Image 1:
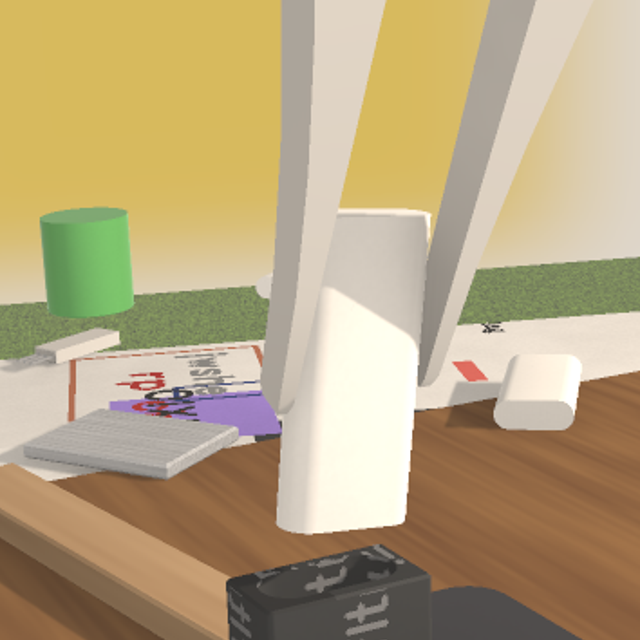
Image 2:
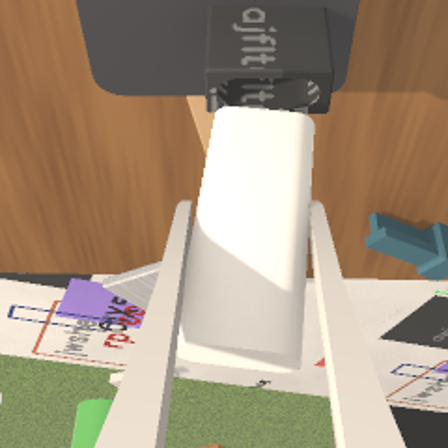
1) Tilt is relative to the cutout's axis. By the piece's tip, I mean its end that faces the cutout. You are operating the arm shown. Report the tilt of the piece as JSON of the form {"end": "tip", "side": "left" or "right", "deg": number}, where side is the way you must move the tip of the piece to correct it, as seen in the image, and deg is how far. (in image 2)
{"end": "tip", "side": "left", "deg": 7}
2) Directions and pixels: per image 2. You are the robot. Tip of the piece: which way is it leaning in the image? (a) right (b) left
a
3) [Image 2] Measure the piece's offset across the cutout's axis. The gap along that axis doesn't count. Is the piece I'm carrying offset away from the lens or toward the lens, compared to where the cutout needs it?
It's offset toward the lens.
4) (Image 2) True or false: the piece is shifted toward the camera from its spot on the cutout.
True
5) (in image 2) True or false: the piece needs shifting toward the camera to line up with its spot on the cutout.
False
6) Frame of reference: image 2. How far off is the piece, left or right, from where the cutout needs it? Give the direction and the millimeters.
1 mm left
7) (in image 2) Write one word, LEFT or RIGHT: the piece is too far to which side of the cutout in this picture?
LEFT
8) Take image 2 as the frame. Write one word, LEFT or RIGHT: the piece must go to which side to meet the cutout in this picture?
RIGHT
